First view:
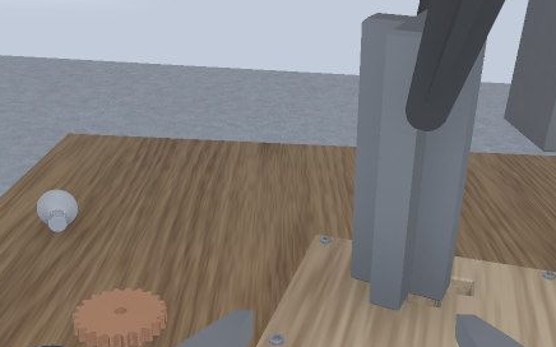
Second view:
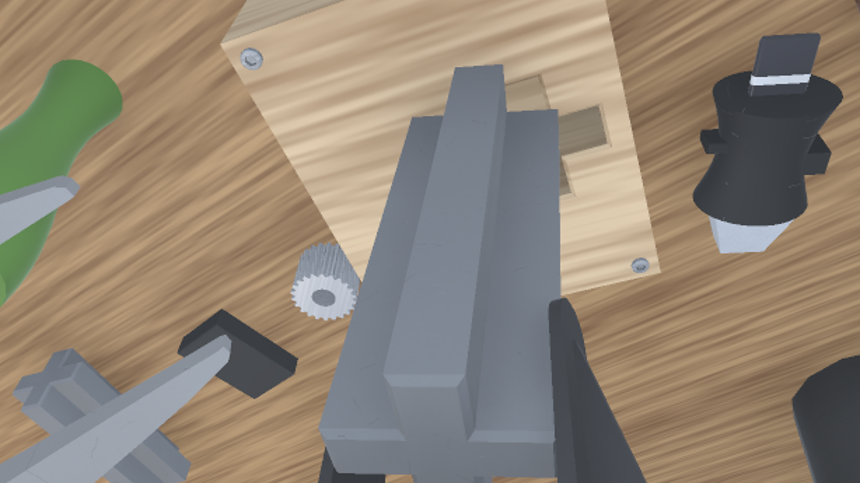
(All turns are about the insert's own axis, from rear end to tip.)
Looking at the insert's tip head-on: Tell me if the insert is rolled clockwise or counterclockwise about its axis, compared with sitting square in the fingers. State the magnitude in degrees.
counterclockwise, 19°

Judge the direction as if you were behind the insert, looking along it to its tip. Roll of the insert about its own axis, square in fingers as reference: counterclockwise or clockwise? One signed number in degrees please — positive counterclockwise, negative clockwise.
-19

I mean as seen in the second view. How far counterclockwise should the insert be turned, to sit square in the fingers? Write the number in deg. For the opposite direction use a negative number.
+19

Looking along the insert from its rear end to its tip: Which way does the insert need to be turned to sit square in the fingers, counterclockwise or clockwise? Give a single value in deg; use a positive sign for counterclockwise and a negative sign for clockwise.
+19

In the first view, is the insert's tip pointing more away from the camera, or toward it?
away
